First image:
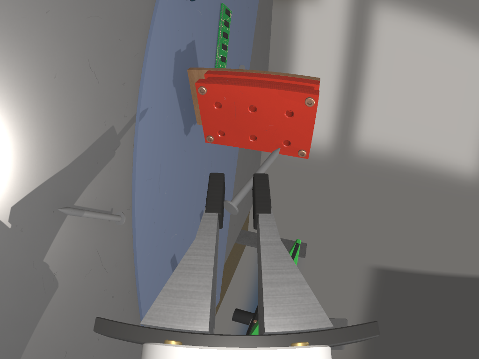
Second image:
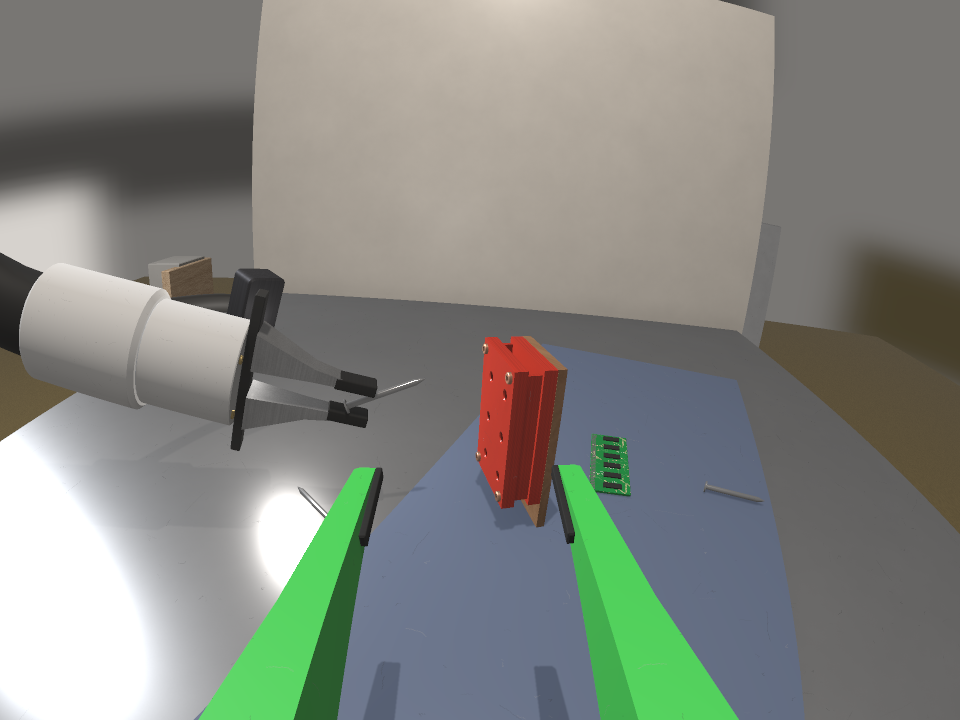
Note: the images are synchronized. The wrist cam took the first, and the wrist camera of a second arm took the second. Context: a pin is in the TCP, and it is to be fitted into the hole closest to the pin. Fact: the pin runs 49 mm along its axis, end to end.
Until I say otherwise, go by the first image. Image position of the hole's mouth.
(289, 114)
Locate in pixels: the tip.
(280, 147)
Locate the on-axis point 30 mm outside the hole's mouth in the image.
(282, 139)
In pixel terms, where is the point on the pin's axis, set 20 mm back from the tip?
(262, 169)
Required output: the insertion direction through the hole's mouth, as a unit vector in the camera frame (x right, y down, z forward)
[0.29, -0.72, 0.63]
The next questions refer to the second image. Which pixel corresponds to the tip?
(425, 378)
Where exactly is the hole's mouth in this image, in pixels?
(491, 376)
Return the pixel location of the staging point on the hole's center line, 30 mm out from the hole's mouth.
(441, 378)
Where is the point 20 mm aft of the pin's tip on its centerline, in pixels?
(392, 390)
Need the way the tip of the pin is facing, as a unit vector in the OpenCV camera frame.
[0.93, -0.32, 0.16]
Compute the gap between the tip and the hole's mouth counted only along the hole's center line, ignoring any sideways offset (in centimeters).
3.95 cm
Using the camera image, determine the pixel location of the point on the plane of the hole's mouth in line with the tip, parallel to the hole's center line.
(490, 375)
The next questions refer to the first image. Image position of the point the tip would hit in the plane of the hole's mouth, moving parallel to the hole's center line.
(289, 112)
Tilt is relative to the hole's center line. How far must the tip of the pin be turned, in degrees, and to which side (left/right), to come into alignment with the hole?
17 degrees, left
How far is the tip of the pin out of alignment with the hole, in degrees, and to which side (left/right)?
17 degrees, right
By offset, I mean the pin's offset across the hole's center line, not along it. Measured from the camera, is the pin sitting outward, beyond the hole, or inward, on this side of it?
Inward
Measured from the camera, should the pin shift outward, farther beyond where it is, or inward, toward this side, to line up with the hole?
Outward
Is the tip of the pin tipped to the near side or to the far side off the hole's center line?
near side
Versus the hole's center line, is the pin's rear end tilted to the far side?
yes
